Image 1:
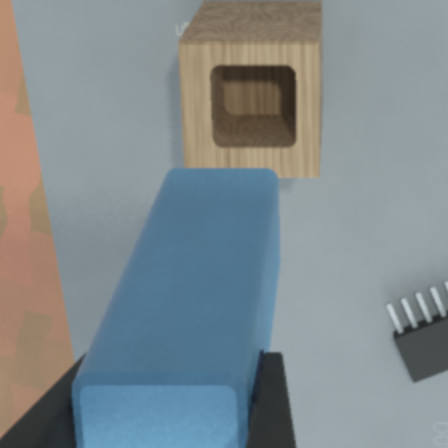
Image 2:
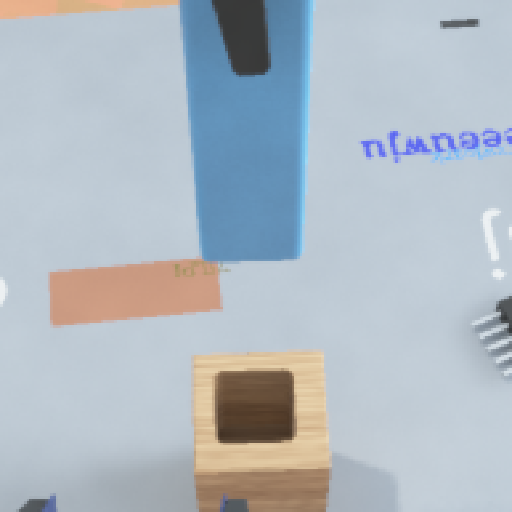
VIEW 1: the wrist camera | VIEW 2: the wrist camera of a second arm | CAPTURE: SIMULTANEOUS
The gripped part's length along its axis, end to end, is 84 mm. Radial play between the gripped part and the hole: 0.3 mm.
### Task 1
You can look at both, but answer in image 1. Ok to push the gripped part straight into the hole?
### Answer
Yes. It's lined up and straight, so push it straight in.

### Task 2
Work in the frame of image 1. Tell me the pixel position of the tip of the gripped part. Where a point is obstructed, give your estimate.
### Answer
(223,219)

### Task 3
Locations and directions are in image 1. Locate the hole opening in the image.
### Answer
(253,106)

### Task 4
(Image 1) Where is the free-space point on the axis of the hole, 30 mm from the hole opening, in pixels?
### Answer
(245,139)

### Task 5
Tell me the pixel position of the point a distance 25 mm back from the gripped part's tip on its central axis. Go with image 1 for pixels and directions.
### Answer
(210,270)

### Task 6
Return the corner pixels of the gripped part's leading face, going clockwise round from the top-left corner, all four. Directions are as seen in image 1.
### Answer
(171,171), (272,171), (274,265), (176,265)

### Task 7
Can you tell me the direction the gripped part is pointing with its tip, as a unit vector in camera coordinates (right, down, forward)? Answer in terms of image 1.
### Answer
[0.00, -0.37, 0.93]

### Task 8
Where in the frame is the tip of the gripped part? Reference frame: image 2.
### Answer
(250,221)

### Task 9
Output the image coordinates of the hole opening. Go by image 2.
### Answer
(254,405)

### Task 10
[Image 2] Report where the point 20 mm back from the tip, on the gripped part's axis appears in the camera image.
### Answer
(249,162)

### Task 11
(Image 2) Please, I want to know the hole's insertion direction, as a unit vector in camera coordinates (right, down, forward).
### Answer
[-0.03, 0.46, 0.89]

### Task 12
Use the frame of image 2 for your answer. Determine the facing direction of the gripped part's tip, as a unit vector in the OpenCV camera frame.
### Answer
[-0.03, 0.46, 0.89]

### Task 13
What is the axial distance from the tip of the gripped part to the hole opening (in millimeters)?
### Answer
84

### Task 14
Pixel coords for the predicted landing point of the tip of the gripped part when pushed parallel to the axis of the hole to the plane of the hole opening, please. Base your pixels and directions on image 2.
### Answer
(254,405)

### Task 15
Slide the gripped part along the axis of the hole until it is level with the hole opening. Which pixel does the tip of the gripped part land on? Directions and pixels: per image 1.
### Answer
(253,106)
